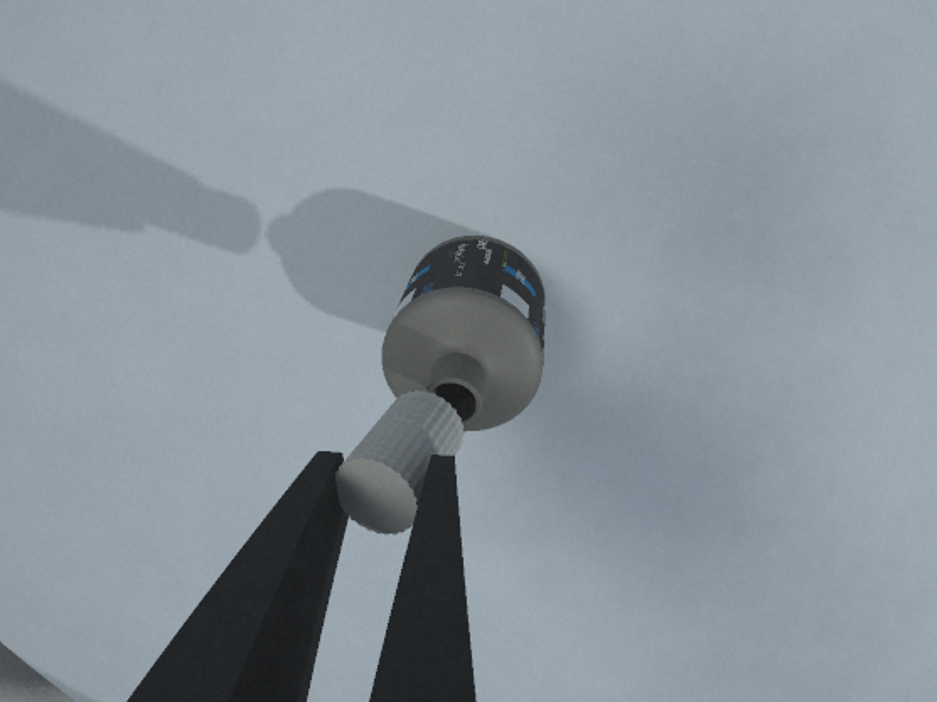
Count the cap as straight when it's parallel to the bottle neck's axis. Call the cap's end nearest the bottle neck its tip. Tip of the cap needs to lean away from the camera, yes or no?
No
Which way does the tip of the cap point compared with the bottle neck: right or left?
Right
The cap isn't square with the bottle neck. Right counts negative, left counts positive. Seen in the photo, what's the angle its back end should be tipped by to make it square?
-13°
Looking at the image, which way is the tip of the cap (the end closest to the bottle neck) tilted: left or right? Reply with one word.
right
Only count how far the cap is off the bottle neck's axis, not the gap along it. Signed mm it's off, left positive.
5 mm
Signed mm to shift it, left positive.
-5 mm
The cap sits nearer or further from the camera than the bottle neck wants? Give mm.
Further, 1 mm.
